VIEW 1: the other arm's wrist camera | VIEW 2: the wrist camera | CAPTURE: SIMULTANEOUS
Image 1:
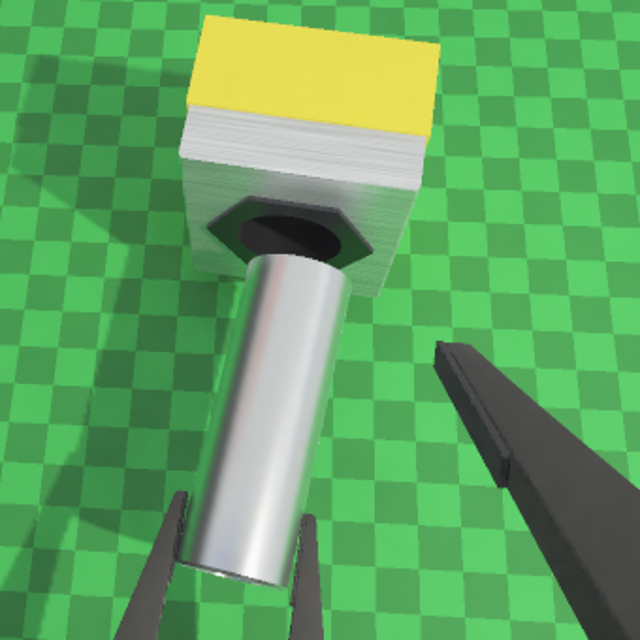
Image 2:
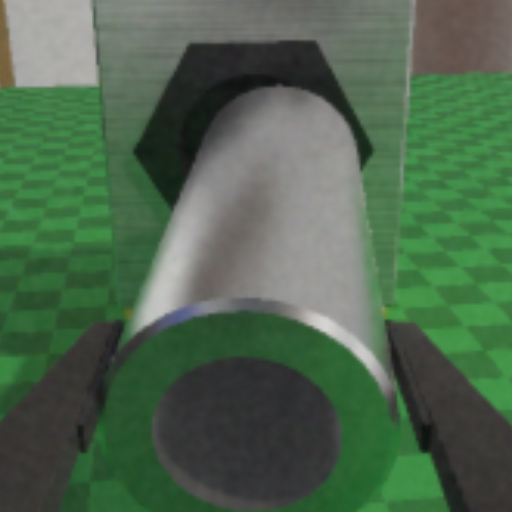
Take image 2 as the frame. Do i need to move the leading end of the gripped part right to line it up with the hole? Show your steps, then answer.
Tip at (278, 165), hole at (253, 151)
Gap along the axis ≈ 13.3 mm
Pushed straight in, it lands at (277, 151)
Its miss has a component of 23.6 px right
Scale that way ≈ 3.92 px/mm
Offset = 23.6 / 3.92 = 6.0 mm
Final answer: no
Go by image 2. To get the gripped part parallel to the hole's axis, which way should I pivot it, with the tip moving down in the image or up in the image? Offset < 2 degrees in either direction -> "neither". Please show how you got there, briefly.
Tip at (278, 165)
50 mm back along its center line: (268, 249)
If it were straight, that would be at (286, 235)
The difference has a component of 13.6 px down in the image
At about 5.08 px/mm, that's 13.6 / 5.08 = 2.7 mm
Its back end leans asin(2.7 / 50) = 3° that way, so its tip points up in the image
Final answer: down
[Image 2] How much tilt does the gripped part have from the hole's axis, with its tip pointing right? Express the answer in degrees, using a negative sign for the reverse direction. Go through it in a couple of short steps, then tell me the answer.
Tip at (278, 165)
50 mm back along its center line: (268, 249)
If it were straight, that would be at (286, 235)
The difference has a component of 17.3 px left
At about 5.41 px/mm, that's 17.3 / 5.41 = 3.2 mm
Its back end leans asin(3.2 / 50) = 4° that way, so its tip points right
Final answer: 4
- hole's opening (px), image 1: (288, 240)
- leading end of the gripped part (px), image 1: (299, 276)
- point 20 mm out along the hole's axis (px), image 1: (280, 290)
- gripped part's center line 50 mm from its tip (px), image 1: (269, 409)
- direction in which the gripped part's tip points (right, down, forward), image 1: [0.24, -0.92, 0.29]
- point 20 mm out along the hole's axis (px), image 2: (253, 172)
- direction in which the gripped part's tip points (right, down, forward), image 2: [0.06, -0.45, 0.89]
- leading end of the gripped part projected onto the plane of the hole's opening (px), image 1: (305, 243)
